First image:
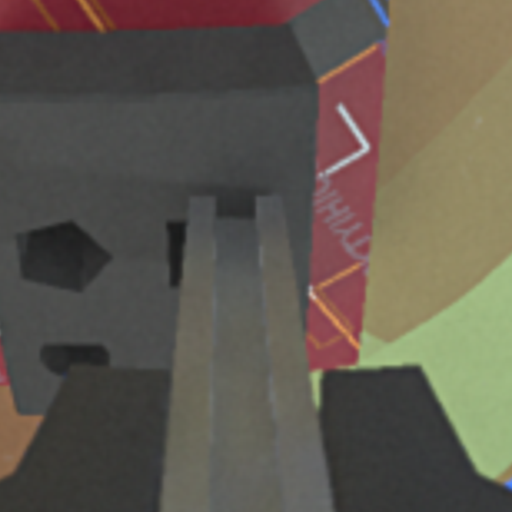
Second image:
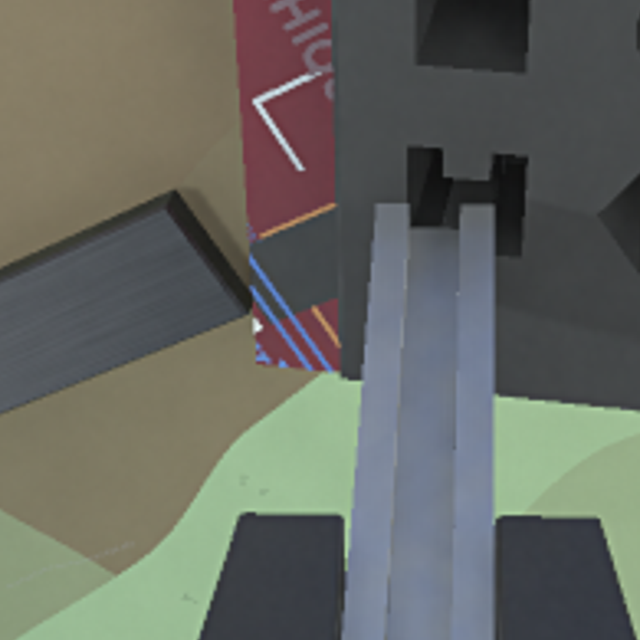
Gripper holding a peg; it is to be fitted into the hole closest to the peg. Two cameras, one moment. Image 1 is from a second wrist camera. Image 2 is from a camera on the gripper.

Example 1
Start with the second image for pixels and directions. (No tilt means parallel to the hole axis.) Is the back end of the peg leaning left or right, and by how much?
Right, 9°
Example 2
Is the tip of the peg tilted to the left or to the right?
The tip is tilted to the left.
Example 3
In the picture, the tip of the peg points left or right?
left
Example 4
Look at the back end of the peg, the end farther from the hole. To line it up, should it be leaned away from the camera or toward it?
Toward it
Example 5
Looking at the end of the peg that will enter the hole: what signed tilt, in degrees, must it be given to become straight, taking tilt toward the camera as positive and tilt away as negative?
-9°
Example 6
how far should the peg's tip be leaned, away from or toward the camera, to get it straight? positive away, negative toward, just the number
+9°
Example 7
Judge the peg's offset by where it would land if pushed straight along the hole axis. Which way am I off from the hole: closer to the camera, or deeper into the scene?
Deeper into the scene.
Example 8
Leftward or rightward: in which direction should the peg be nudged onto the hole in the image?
Rightward
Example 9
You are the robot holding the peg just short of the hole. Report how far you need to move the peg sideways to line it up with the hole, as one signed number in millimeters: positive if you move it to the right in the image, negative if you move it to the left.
+2.0 mm
